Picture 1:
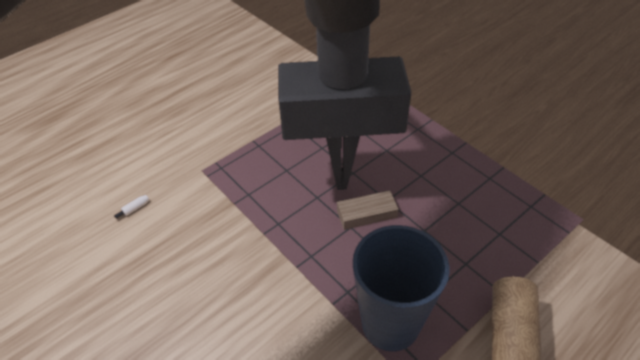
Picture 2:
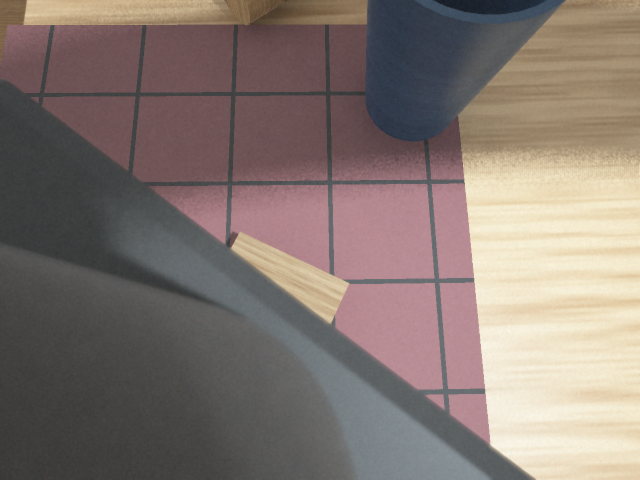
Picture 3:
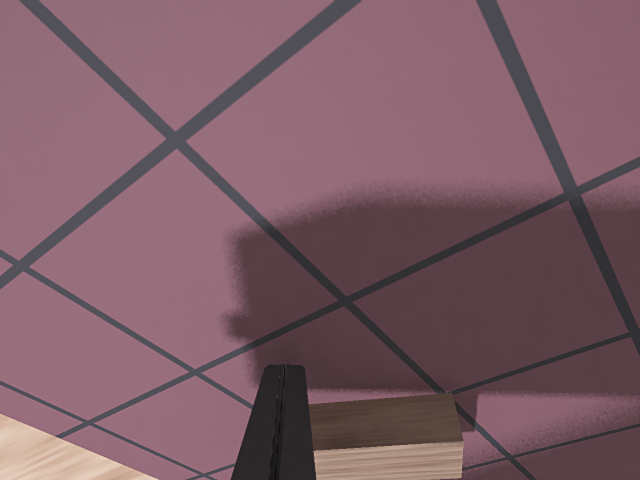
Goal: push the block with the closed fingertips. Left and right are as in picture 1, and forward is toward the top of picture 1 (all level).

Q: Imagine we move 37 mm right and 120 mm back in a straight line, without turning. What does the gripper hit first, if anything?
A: The block
